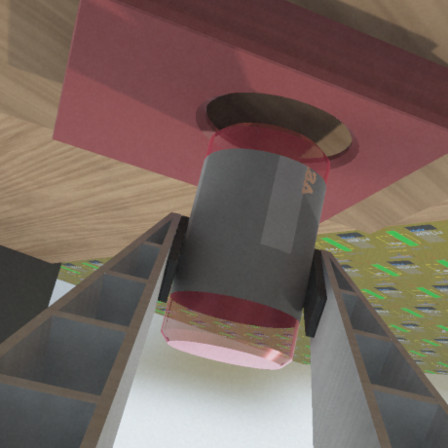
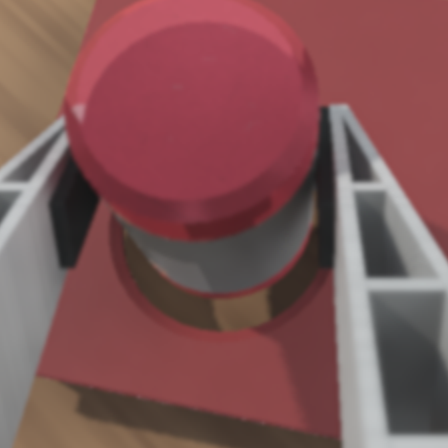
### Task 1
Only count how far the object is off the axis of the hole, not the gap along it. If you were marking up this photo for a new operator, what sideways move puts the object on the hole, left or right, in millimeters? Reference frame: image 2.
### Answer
Left, 0.8 mm

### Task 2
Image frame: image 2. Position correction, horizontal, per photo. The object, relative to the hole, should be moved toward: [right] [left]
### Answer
Left

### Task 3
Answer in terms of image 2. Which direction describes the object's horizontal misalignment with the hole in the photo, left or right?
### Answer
Right

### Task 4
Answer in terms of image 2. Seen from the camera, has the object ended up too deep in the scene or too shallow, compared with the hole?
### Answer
Too deep

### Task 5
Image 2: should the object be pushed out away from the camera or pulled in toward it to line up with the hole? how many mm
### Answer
pulled in toward the camera, 0.7 mm
